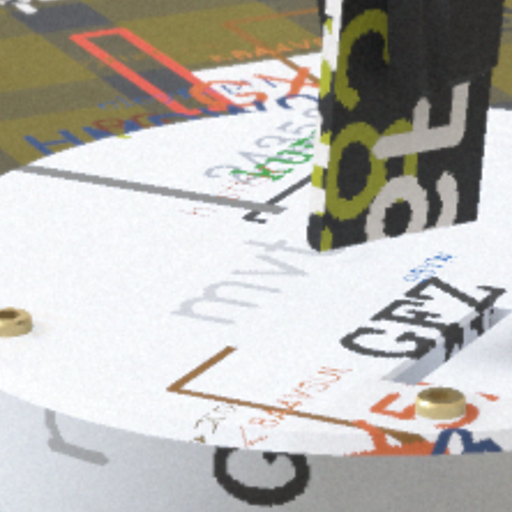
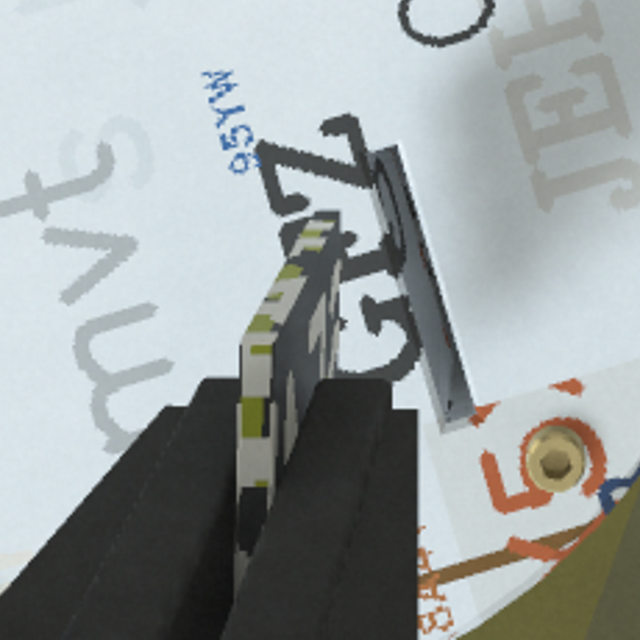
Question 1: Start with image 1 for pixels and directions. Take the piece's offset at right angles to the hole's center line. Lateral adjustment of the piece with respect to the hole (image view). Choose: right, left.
Right
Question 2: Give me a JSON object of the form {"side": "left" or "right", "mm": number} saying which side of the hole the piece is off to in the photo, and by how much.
{"side": "left", "mm": 6.2}
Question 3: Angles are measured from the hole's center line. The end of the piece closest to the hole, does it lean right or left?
It leans left.
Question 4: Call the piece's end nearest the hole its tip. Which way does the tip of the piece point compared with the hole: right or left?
Left
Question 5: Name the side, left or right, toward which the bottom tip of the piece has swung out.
left
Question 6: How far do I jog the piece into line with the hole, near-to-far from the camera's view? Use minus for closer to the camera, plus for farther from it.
-3.3 mm
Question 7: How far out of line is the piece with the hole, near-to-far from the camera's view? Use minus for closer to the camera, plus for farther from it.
+3.3 mm
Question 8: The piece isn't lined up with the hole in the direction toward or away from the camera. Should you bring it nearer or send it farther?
Nearer
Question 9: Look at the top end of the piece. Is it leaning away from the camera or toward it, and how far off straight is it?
Away from the camera, 5 degrees
